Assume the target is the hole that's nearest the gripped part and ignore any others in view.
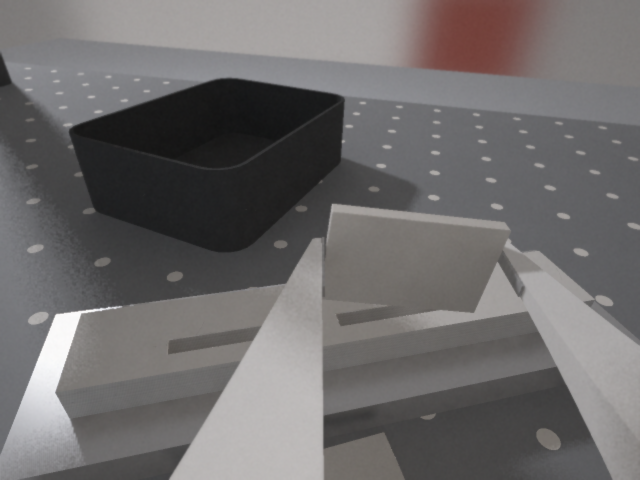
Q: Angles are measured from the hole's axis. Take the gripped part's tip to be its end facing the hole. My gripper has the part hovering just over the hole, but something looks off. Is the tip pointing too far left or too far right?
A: Too far left.

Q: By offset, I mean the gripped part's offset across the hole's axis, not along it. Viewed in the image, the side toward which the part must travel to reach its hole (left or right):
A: Right

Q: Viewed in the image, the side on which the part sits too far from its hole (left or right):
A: Left

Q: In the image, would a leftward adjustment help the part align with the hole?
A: No

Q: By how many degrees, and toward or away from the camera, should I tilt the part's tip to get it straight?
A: 2 degrees, away from the camera.

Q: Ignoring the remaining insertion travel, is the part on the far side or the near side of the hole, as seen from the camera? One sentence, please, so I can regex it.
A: It is on the near side.

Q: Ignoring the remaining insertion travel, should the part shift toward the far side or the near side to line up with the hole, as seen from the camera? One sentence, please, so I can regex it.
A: It should shift toward the far side.

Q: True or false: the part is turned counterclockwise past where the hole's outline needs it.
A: False

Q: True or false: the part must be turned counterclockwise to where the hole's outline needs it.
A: True
